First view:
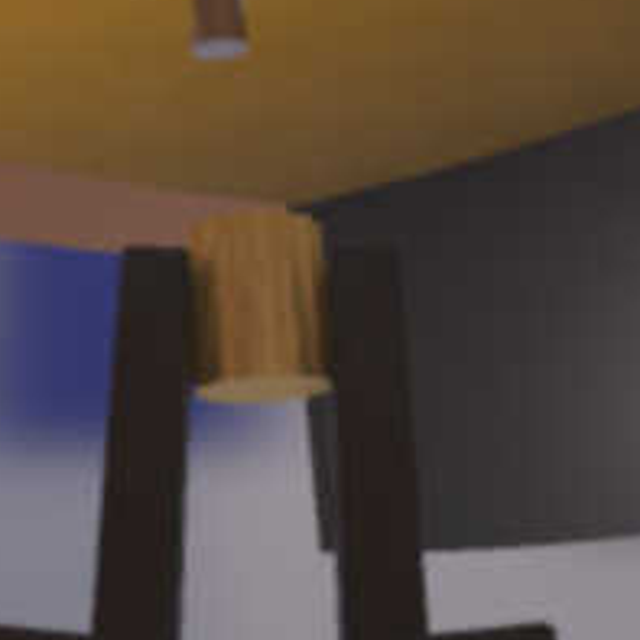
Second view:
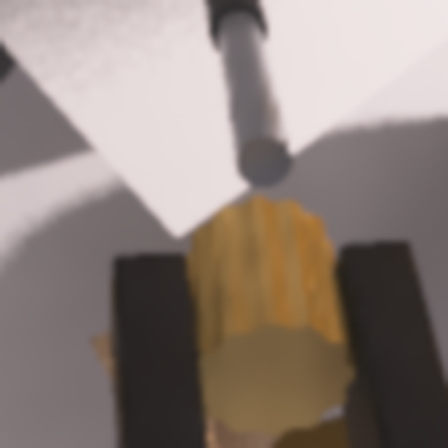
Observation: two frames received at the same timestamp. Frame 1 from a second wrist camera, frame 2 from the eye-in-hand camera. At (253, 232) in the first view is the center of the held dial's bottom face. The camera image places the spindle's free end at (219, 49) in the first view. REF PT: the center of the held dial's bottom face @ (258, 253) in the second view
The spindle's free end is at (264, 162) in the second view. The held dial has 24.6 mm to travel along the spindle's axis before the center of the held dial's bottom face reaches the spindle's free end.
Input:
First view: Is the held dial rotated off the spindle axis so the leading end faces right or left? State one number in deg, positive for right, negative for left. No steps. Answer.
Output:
+1

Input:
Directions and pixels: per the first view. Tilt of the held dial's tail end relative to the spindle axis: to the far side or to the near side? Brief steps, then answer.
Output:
If it were straight, the held dial would be seen about 81° from end-on
It's seen about 70° from end-on
Its tail end leans 81 - 70 = 11° to the near side, so its leading end points to the far side
Answer: Near side

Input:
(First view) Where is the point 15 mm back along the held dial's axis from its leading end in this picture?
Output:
(261, 347)

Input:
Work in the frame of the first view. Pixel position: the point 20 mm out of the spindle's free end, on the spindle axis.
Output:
(230, 198)

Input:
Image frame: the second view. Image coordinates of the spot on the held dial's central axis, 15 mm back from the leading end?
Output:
(269, 345)

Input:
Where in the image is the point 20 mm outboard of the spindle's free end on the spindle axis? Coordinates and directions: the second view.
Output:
(277, 233)

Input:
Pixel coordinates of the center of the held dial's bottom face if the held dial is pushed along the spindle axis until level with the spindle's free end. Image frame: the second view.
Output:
(244, 163)

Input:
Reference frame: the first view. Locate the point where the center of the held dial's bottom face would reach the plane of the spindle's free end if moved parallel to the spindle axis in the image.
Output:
(238, 47)

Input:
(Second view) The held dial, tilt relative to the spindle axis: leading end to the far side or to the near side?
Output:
Near side

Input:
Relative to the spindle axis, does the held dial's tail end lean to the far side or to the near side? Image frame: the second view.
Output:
Far side
